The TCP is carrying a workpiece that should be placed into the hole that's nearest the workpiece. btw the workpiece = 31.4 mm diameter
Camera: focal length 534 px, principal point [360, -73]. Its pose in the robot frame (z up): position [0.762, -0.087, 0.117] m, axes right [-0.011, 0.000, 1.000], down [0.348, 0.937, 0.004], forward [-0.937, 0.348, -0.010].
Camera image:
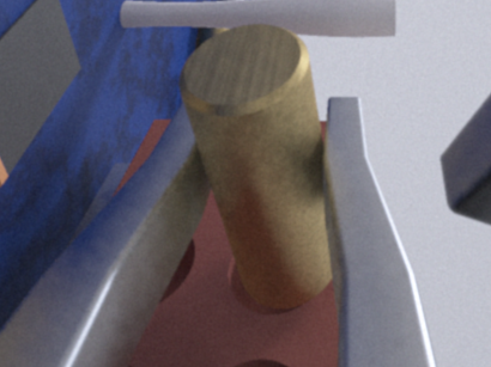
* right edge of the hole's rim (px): [326, 256]
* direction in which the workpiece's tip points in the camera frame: [0.08, 0.88, 0.47]
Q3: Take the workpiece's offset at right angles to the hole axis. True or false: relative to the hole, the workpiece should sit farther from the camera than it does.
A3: True
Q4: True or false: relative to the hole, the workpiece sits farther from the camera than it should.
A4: False
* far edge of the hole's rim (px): [275, 223]
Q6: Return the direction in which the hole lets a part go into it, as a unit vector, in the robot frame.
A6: [0.00, 1.00, 0.00]
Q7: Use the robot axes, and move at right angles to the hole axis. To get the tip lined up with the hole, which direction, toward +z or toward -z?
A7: -z
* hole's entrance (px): [278, 264]
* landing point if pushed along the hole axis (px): [291, 275]
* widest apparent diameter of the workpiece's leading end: 97 px
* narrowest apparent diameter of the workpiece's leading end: 82 px
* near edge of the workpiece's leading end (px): [294, 303]
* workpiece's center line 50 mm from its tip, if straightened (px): [282, 128]
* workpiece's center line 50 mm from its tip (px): [264, 147]
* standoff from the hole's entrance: 8 mm
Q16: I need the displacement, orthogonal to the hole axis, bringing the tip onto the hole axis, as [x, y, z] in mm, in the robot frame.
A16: [-3.5, 0.0, -4.8]
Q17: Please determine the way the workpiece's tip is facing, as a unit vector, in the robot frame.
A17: [-0.14, 0.99, 0.08]
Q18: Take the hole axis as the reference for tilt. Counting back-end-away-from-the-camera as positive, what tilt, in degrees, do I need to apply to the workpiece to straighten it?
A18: 7 degrees
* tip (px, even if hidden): [290, 256]
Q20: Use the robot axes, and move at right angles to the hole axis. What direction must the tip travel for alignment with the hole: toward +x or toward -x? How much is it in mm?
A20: -x, 4 mm
